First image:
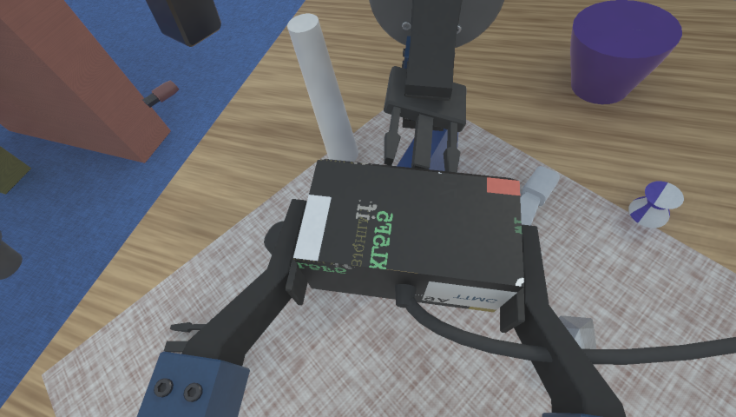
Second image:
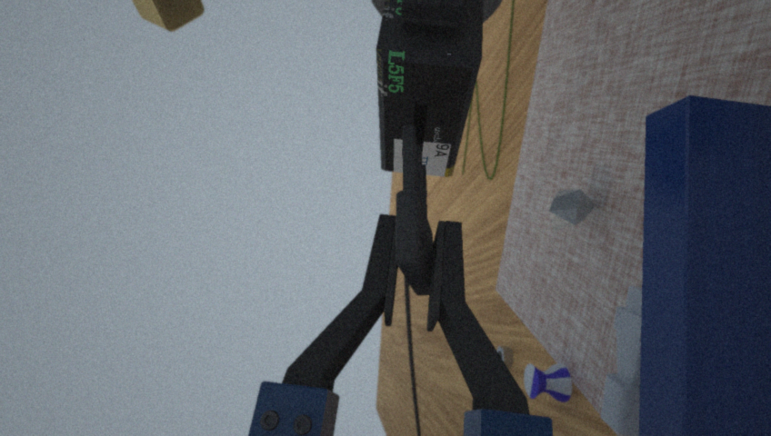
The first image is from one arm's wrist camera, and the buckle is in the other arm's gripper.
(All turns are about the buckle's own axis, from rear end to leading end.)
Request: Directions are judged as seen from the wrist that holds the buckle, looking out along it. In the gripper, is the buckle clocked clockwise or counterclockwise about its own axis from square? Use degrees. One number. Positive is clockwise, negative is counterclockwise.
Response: -13
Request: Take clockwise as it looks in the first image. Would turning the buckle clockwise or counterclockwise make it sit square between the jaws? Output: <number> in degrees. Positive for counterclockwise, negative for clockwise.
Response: 13
